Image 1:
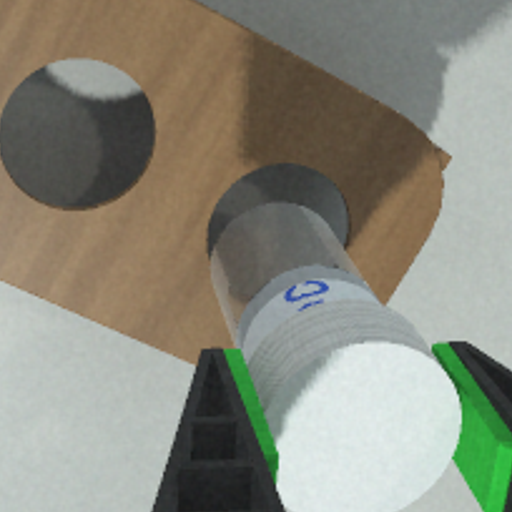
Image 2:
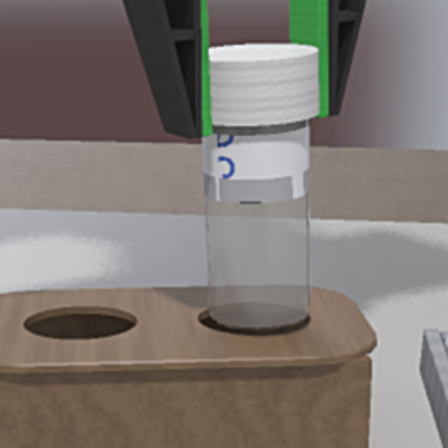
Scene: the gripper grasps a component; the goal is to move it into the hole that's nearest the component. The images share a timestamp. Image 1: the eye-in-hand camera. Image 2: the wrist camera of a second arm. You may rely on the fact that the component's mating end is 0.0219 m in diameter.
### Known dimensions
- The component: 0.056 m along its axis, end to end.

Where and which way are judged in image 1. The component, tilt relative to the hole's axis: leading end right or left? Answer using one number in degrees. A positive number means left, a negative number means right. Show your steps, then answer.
Leading end at [274, 262]
50 mm back along its center line: [349, 412]
If it were straight, that would be at [368, 410]
The difference has a component of 19.3 px left
At about 7.38 px/mm, that's 19.3 / 7.38 = 2.6 mm
Its back end leans asin(2.6 / 50) = 3° that way, so its leading end points right
So: -3
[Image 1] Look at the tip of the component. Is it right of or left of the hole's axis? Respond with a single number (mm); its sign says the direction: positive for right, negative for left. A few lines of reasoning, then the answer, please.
Leading end at [274, 262], hole at [279, 234]
Gap along the axis ≈ 1.9 mm
Pushed straight in, it lands at [271, 257]
Its miss has a component of 7.1 px left
Scale that way ≈ 5.77 px/mm
Offset = 7.1 / 5.77 = 1.2 mm
So: -1.2
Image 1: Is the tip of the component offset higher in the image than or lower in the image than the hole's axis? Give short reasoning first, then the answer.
Leading end at [274, 262], hole at [279, 234]
Gap along the axis ≈ 1.9 mm
Pushed straight in, it lands at [271, 257]
Its miss has a component of 22.6 px down in the image
Scale that way ≈ 5.58 px/mm
Offset = 22.6 / 5.58 = 4.1 mm
So: lower
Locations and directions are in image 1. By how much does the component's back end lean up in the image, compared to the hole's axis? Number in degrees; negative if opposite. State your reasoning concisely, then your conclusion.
Leading end at [274, 262]
50 mm back along its center line: [349, 412]
If it were straight, that would be at [368, 410]
The difference has a component of 1.6 px down in the image
At about 6.84 px/mm, that's 1.6 / 6.84 = 0.2 mm
Its back end leans asin(0.2 / 50) = 0° that way
So: 0
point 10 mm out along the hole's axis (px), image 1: [295, 257]
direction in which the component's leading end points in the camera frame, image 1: [-0.05, -0.39, 0.92]
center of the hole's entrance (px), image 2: [254, 318]
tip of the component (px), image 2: [260, 315]
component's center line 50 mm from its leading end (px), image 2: [253, 82]
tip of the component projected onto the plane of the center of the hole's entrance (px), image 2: [259, 323]
